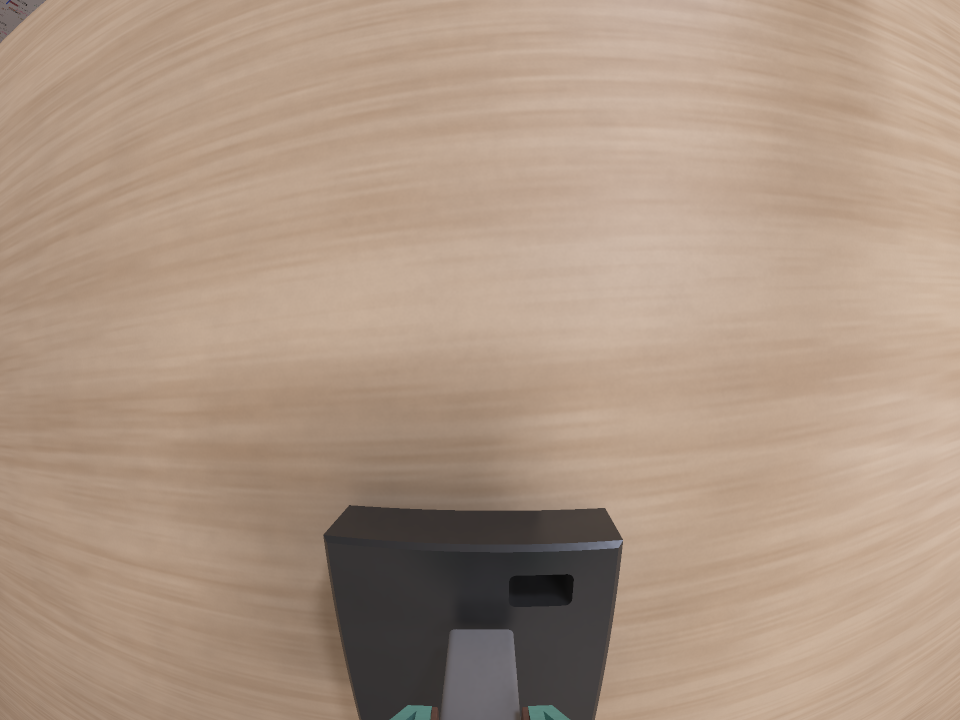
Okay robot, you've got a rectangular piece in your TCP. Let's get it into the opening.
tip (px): x=481, y=643
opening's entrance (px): x=541, y=591
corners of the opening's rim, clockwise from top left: x=509, y=575, x=574, y=573, x=571, y=605, x=508, y=607
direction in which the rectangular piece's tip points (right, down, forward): [0.01, -0.11, 0.99]
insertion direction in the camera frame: [0.05, -0.06, 1.00]
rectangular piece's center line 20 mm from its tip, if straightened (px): x=476, y=709
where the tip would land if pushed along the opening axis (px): x=482, y=628
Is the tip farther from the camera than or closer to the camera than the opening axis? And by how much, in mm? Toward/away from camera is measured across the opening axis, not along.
farther, 9.9 mm
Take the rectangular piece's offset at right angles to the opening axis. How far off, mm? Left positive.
13.0 mm
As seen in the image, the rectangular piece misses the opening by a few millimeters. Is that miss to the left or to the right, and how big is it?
To the left, 13.0 mm
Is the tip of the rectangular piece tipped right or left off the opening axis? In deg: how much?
left, 2°
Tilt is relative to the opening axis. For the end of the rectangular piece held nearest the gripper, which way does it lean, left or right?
right
